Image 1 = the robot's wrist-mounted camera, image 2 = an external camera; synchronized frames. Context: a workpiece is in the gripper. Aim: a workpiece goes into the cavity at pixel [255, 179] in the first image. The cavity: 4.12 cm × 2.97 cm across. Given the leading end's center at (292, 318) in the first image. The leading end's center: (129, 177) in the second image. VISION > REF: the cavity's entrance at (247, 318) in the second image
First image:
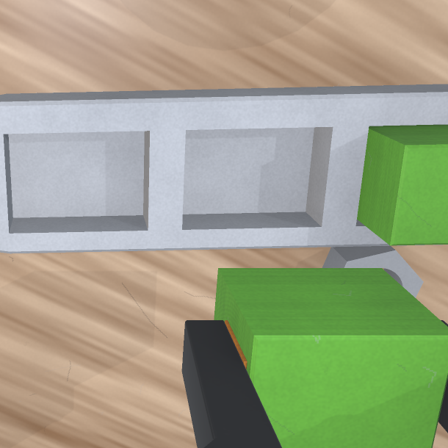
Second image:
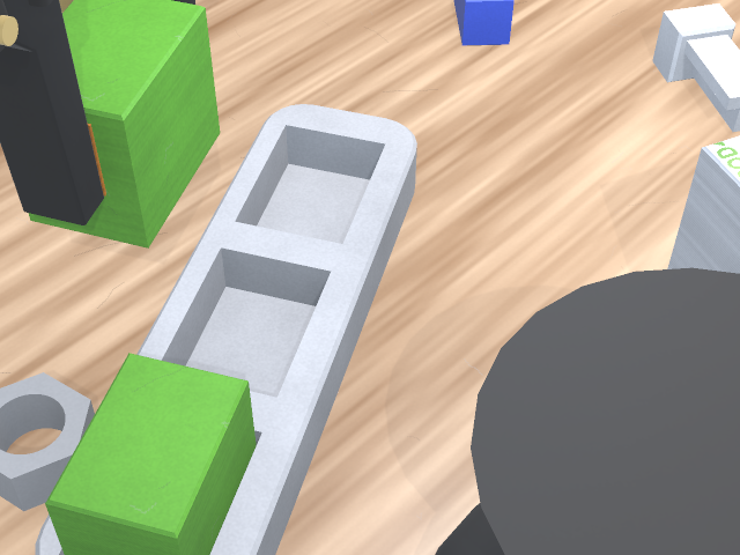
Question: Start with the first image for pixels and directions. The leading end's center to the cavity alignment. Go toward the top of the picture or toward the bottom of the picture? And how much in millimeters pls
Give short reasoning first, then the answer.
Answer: Leading end at (292, 318), cavity at (255, 179)
Gap along the axis ≈ 40.3 mm
Pushed straight in, it lands at (251, 257)
Its miss has a component of 78.4 px toward the bottom of the picture
Scale that way ≈ 3.24 px/mm
Offset = 78.4 / 3.24 = 24.2 mm
=> 24.2 mm up
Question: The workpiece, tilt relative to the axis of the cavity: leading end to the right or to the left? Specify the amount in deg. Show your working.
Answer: Leading end at (292, 318)
30 mm back along its center line: (337, 384)
If it were straight, that would be at (337, 384)
The difference has a component of 0.0 px to the left
At about 4.92 px/mm, that's 0.0 / 4.92 = 0.0 mm
Its tail end leans asin(0.0 / 30) = 0° that way
=> 0 deg
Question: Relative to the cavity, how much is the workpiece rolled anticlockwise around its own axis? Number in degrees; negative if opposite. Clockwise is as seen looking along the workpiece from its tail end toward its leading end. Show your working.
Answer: Across its leading end, its midline runs from (216, 318) to (368, 318)
Matched to the cavity, that would run from (216, 319) to (369, 316)
So it's rolled about 1° clockwise
=> -1
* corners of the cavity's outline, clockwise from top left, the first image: (185, 130), (333, 126), (321, 226), (182, 229)
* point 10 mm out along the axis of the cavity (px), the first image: (264, 189)
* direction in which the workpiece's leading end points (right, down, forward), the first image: [0.00, -0.35, 0.94]
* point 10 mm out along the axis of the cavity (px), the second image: (244, 290)
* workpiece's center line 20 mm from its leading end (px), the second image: (115, 105)
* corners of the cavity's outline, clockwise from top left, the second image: (220, 247), (331, 271), (277, 397), (156, 369)
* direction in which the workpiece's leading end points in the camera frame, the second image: [-0.01, 0.68, 0.73]
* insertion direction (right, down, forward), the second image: [-0.01, 0.68, 0.73]
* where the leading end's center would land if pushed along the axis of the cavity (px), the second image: (154, 299)
